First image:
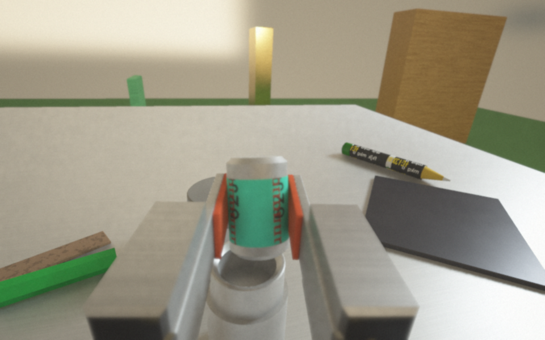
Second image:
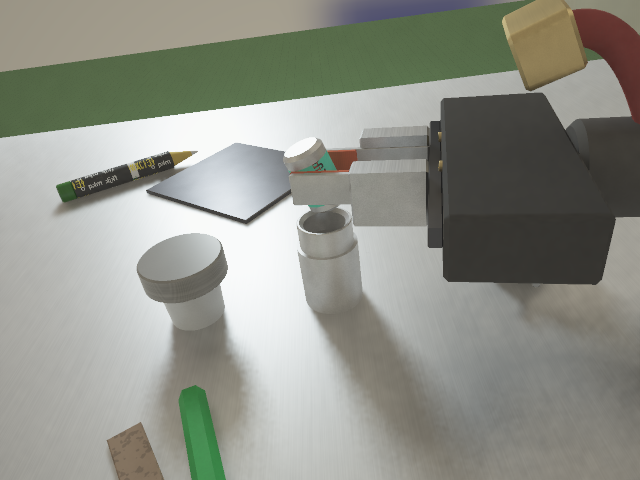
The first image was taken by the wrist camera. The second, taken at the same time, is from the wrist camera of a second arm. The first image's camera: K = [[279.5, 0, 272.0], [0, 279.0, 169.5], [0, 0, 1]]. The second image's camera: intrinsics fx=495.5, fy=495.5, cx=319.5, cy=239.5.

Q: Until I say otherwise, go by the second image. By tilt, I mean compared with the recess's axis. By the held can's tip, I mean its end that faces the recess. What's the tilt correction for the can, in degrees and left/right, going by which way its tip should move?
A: 19° left

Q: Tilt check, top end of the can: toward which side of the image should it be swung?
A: Right

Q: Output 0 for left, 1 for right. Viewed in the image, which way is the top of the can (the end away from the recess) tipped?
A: 0

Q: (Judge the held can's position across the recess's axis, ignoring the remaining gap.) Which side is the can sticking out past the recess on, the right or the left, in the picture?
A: right

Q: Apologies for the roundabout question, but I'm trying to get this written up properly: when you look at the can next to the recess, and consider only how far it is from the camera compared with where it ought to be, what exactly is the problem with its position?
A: It's too far from the camera

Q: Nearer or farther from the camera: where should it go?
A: nearer

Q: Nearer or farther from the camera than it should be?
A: farther
